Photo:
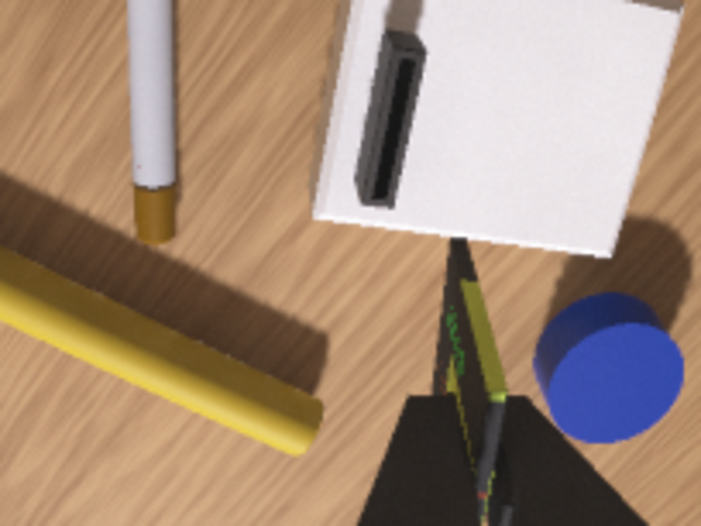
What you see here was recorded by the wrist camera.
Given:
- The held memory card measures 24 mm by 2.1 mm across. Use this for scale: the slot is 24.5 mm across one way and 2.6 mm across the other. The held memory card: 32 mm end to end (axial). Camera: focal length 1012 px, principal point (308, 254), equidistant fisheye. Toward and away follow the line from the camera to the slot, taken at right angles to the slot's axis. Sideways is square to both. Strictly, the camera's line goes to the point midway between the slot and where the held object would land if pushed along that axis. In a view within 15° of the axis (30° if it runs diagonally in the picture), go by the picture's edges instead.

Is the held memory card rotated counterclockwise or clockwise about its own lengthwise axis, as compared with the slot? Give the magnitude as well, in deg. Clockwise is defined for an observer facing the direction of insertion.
7 deg counterclockwise
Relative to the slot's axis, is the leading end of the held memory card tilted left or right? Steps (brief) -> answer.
Leading end at (447, 318)
30 mm back along its center line: (479, 471)
If it were straight, that would be at (496, 464)
The difference has a component of 18.9 px left
At about 9.54 px/mm, that's 18.9 / 9.54 = 2.0 mm
Its tail end leans asin(2.0 / 30) = 4° that way, so its leading end points right
So: right
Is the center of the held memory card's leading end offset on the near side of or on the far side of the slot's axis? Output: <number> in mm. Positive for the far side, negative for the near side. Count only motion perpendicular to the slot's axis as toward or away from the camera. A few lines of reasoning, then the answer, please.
Leading end at (447, 318), slot at (393, 130)
Gap along the axis ≈ 41.5 mm
Pushed straight in, it lands at (403, 190)
Its miss has a component of 59.5 px to the far side
Scale that way ≈ 5.63 px/mm
Offset = 59.5 / 5.63 = 10.6 mm
So: 10.6
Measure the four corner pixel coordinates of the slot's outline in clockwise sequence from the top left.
(400, 57), (416, 60), (386, 200), (371, 198)
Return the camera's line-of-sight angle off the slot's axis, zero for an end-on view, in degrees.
22
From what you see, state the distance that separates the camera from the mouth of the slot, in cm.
16.4 cm
